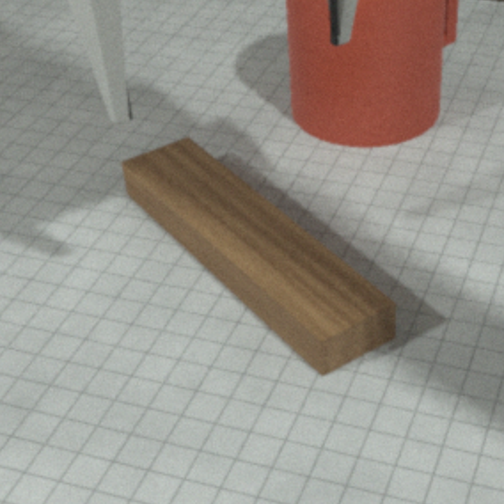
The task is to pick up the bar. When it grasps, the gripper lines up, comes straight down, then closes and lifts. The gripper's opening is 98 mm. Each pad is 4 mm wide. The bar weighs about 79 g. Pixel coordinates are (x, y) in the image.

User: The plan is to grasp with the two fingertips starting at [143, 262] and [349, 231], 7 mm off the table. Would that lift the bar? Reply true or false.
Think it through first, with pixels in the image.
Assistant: Way in: clear.
The fingers overlap it by 13 mm from their tips.
Width at the pads: 44 mm
Once gripped, the pads press on it about 25° from head-on.
Weight: about 79 g
Center of mass: [247, 243], 2 mm horizontally from the middle of where it's gripped
The pads can hold that.
Answer: true
